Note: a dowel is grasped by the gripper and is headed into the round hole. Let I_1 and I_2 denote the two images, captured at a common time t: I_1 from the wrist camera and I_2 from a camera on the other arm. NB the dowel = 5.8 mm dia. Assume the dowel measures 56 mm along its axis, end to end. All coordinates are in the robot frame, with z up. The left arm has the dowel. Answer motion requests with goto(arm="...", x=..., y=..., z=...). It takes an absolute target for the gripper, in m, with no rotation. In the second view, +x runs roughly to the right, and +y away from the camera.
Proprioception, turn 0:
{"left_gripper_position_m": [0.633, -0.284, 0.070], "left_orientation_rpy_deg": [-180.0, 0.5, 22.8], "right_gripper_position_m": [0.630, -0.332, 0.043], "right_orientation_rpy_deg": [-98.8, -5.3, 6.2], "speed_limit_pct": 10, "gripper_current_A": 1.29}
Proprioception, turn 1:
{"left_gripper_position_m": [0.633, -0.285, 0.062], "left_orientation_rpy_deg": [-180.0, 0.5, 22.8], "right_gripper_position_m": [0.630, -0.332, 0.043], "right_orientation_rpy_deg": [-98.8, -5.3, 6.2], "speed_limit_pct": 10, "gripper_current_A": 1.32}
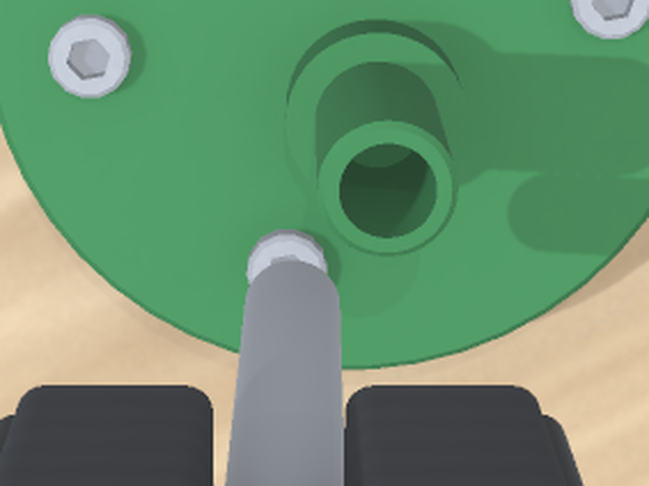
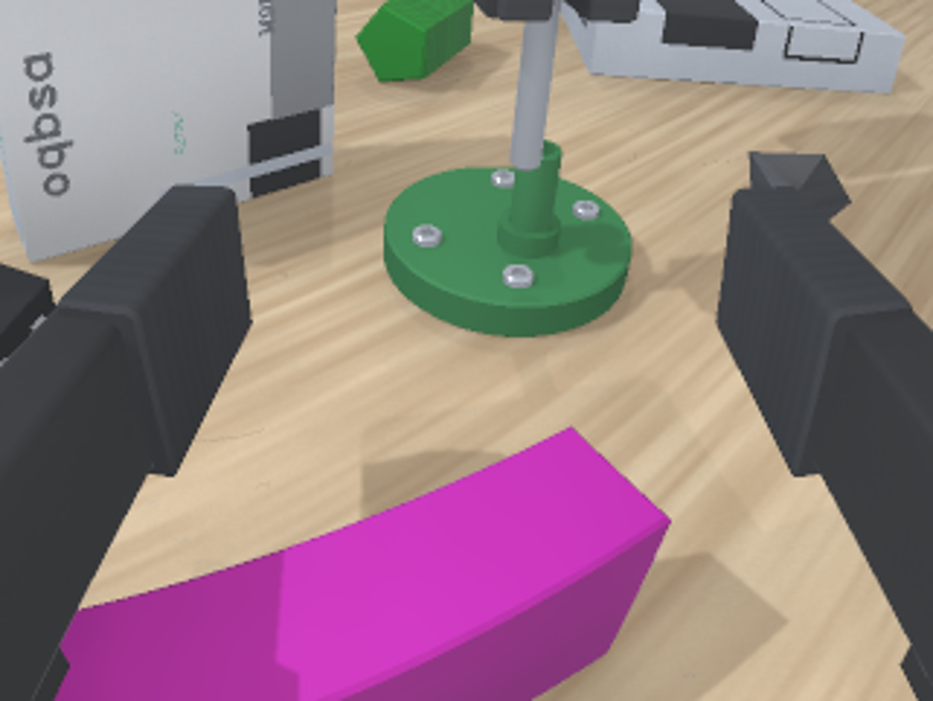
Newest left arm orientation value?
[-180.0, 0.5, 22.8]

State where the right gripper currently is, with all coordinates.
[0.630, -0.332, 0.043]
